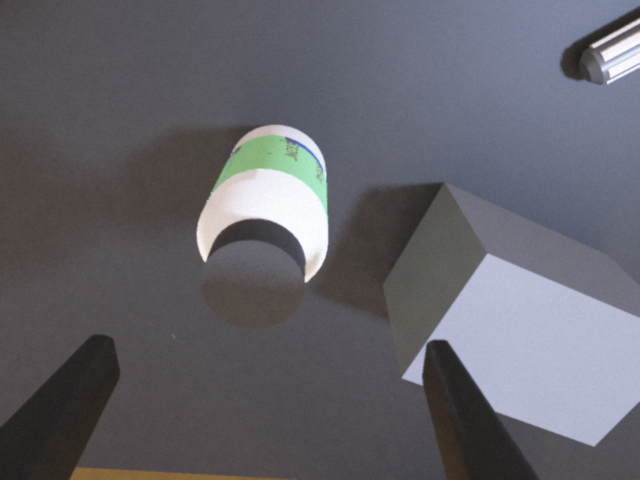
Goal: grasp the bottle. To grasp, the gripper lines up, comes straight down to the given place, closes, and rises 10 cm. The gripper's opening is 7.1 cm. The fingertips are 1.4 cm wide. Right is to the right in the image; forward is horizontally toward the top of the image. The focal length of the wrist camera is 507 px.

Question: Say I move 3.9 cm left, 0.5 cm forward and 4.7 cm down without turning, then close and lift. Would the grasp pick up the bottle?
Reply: No.

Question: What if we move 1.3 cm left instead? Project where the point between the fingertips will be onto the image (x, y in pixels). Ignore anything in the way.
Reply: (216, 357)

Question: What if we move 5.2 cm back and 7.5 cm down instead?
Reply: (292, 333)

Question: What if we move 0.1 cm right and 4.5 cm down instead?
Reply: (287, 261)

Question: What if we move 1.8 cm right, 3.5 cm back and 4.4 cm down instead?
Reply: (340, 351)

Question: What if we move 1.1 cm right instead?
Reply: (318, 357)

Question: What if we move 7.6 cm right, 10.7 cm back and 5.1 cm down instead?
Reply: (474, 477)

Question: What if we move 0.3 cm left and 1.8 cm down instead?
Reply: (265, 313)
